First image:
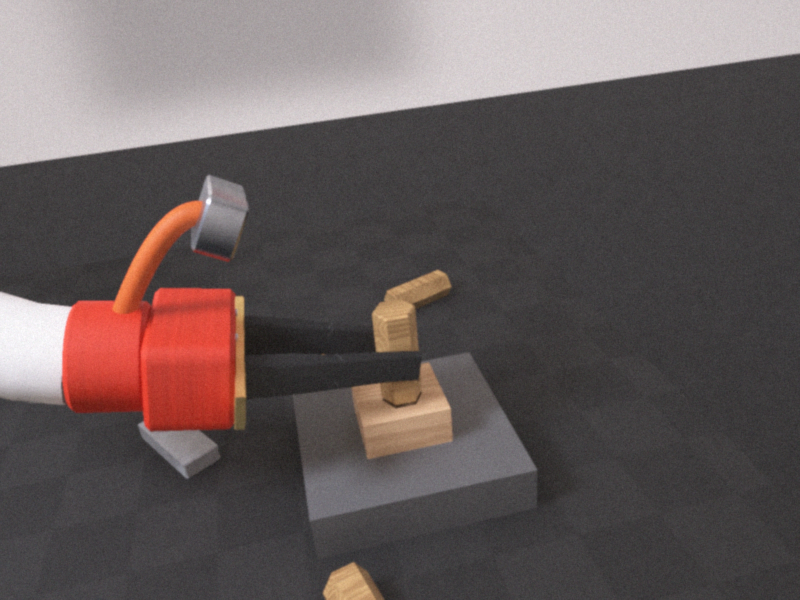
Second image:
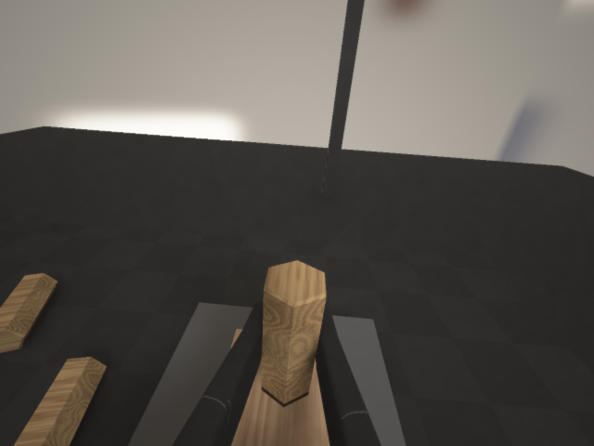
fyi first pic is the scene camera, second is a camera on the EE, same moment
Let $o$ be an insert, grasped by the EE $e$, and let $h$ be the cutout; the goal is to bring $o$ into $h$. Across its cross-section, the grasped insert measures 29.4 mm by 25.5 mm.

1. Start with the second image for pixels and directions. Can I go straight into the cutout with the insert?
Yes. It's lined up and straight, so guide it straight in.
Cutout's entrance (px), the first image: [402, 396]
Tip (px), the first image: [401, 393]
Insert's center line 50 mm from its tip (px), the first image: [395, 334]
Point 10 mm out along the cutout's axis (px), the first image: [401, 384]
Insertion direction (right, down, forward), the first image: [0.09, 0.87, 0.48]
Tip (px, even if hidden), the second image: [286, 376]
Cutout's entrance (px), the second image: [286, 378]
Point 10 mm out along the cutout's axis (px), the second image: [287, 367]
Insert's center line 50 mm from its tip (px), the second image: [292, 312]
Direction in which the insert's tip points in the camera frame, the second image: [-0.07, 0.87, 0.48]
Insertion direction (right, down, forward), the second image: [-0.06, 0.87, 0.49]
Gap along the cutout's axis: 2.2 mm
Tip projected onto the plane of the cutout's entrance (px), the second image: [286, 378]
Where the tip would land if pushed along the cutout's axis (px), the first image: [402, 396]
